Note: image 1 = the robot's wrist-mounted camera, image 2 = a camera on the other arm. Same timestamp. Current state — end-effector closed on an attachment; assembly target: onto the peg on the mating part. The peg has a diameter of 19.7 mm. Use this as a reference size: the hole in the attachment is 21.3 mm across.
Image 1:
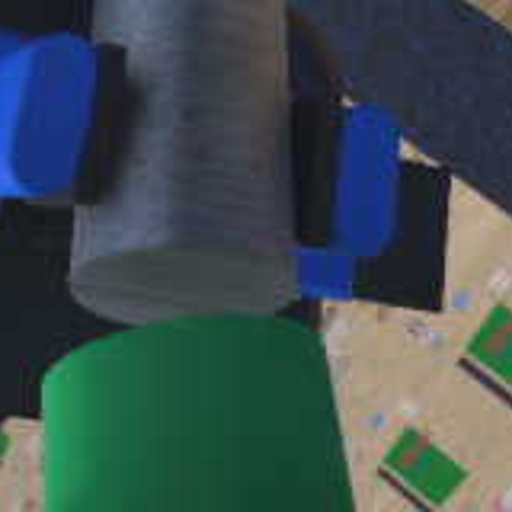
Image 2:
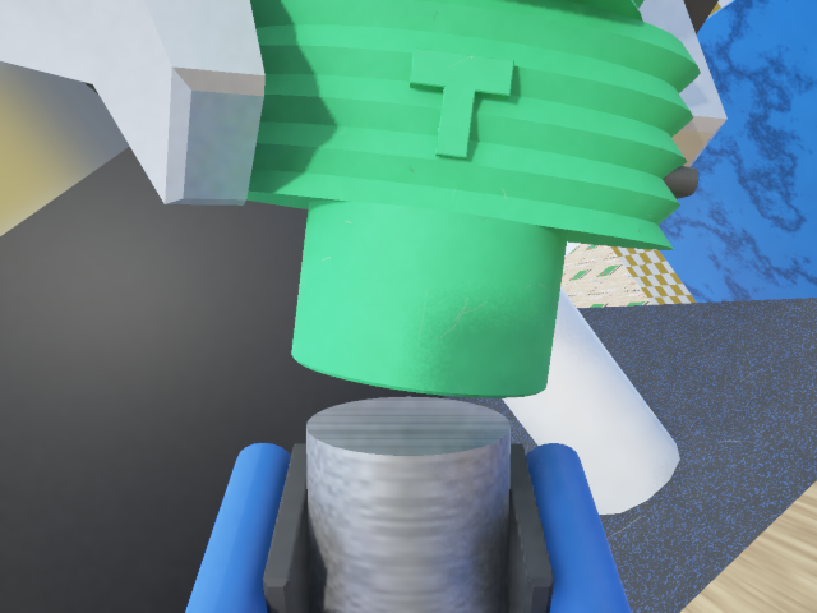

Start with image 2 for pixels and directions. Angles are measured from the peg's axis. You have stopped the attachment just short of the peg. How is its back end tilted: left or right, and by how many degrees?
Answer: Right, 7°
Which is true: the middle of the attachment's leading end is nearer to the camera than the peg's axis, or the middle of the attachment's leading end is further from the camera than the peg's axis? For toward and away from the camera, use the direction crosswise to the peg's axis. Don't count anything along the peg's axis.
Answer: nearer
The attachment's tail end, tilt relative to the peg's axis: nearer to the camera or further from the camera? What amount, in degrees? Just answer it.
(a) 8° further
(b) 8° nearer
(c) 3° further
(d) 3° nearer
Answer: c
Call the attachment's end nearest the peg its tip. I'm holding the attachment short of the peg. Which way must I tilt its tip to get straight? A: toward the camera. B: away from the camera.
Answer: B
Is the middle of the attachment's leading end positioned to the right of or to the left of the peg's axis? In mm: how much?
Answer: 1.0 mm right
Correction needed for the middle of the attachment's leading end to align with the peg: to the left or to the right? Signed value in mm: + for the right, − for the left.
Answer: -1.0
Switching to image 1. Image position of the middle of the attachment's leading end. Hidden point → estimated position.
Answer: x=185, y=365
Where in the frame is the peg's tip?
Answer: x=183, y=289
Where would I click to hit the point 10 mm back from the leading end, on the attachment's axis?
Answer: x=199, y=504
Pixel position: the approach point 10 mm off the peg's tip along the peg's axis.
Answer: x=180, y=419
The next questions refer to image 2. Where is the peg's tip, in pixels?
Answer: x=408, y=422
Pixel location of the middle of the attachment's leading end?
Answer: x=418, y=369
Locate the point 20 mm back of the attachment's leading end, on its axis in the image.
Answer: x=445, y=156
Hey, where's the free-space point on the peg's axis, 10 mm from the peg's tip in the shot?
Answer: x=408, y=320
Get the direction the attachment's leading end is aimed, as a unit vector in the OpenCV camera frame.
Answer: [-0.12, 0.99, 0.06]
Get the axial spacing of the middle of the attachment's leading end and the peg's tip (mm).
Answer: 5.5
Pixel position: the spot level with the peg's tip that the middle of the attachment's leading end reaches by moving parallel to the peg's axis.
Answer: x=418, y=426
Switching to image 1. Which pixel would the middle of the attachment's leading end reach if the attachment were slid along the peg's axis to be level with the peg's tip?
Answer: x=186, y=297
